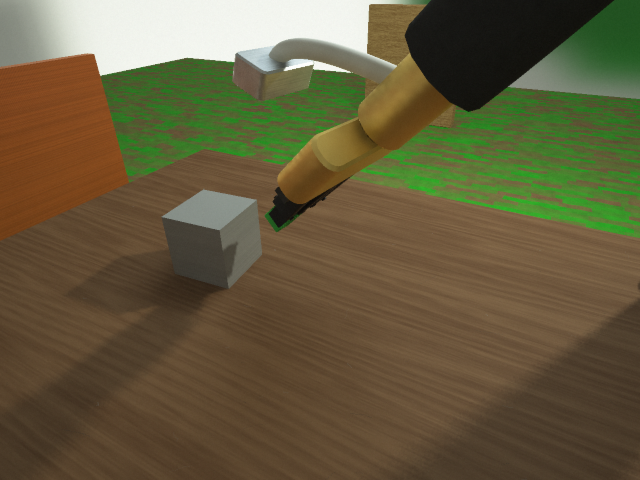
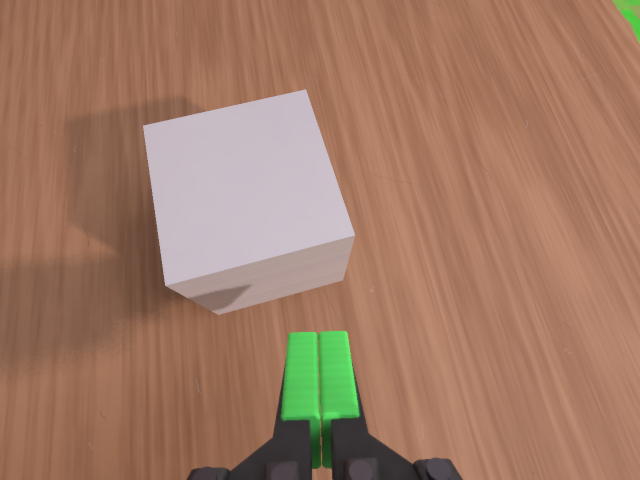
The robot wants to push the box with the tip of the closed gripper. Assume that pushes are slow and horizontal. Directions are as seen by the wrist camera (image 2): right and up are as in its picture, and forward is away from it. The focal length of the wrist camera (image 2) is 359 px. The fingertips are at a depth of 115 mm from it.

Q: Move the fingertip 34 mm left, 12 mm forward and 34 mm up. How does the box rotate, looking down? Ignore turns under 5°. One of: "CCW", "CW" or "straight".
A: CW

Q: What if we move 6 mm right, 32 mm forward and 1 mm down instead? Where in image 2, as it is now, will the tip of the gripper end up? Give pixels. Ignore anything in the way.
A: (333, 333)

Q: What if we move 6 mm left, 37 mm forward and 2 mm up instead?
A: (305, 321)

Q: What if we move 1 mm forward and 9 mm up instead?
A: (318, 326)

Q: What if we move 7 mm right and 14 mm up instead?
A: (339, 310)

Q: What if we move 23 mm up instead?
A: (318, 282)
